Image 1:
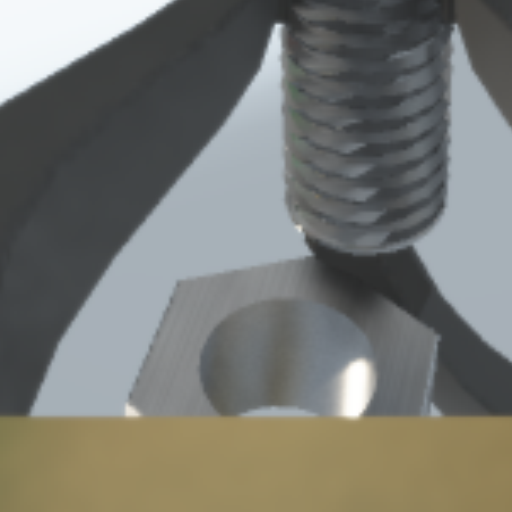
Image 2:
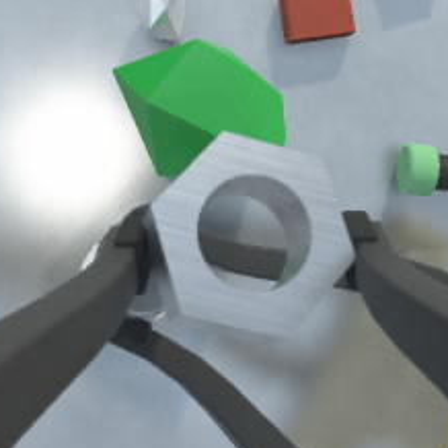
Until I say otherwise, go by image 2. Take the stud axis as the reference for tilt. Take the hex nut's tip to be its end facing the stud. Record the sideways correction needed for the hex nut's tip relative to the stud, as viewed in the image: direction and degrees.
Right, 2°

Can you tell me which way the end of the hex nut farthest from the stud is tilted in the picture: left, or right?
Right

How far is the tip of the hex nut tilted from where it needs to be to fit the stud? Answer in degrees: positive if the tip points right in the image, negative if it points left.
-2°

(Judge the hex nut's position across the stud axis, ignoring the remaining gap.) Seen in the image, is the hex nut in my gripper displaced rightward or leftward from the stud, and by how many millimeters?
Rightward, 16.4 mm

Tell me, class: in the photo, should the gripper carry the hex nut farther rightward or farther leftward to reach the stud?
It should carry it farther leftward.

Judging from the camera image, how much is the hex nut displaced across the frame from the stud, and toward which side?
16.4 mm toward the right

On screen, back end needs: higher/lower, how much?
Lower, 4°

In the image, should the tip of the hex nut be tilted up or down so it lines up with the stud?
up

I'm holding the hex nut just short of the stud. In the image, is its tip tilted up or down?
Down

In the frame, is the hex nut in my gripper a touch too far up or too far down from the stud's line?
up
